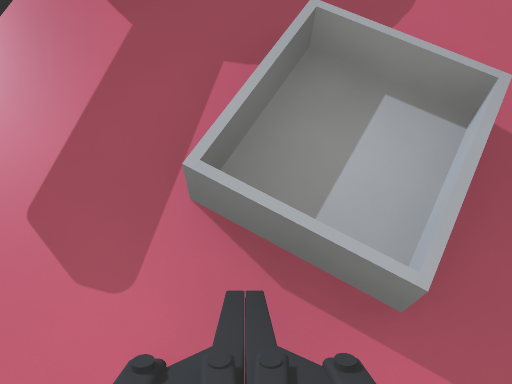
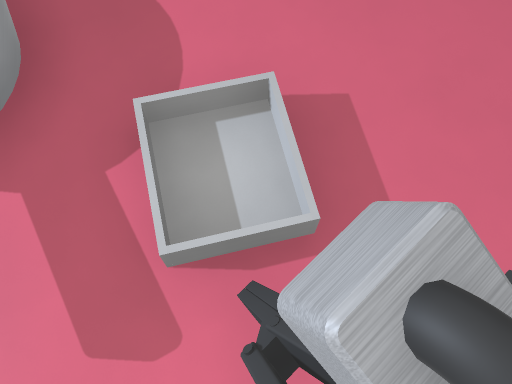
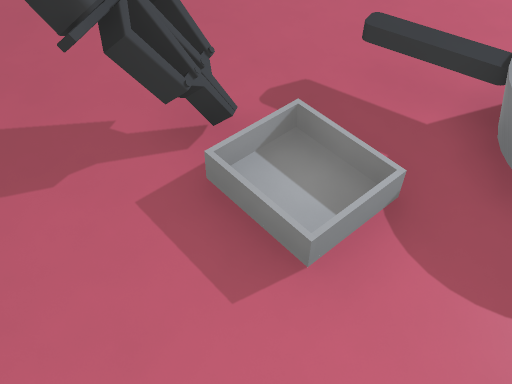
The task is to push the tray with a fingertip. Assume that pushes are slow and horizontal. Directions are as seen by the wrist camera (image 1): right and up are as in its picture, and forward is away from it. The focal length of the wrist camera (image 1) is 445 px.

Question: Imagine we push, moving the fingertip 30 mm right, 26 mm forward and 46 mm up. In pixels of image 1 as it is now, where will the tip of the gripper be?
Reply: [331, 168]

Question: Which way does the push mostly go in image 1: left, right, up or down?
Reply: up

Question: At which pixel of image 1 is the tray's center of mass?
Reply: [349, 142]

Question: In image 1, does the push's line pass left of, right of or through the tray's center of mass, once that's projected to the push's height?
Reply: Through it

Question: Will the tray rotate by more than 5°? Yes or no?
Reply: No

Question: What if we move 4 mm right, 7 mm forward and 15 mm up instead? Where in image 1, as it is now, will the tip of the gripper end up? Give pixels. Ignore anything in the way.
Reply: [259, 267]

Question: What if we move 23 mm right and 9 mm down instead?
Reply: [322, 353]
